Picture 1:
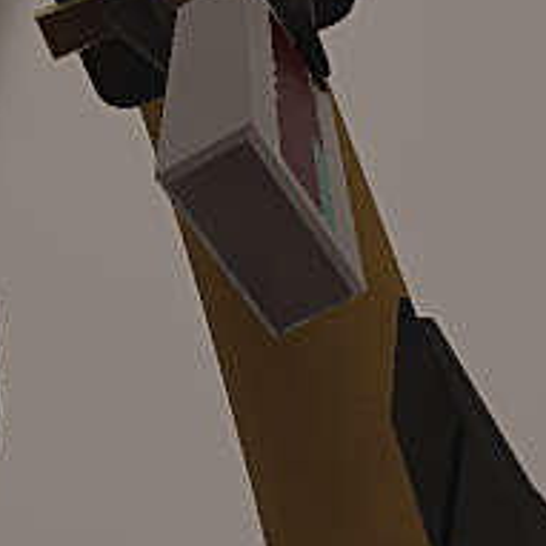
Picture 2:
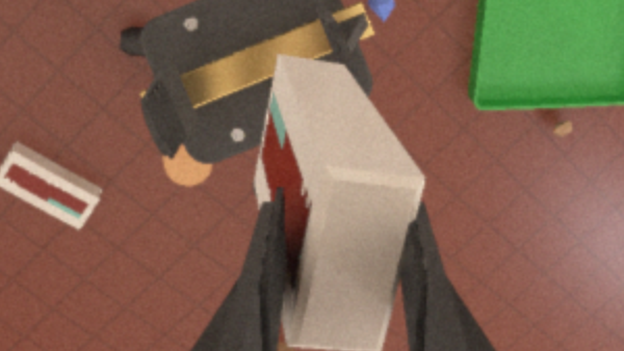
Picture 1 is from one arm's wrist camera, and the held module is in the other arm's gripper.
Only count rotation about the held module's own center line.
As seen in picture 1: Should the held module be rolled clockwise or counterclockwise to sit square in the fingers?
Clockwise
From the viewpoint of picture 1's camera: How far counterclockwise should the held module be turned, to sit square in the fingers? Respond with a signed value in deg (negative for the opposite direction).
-12
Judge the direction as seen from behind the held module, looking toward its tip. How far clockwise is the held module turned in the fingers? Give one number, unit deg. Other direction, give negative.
12
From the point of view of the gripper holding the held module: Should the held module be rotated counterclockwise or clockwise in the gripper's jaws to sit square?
Counterclockwise
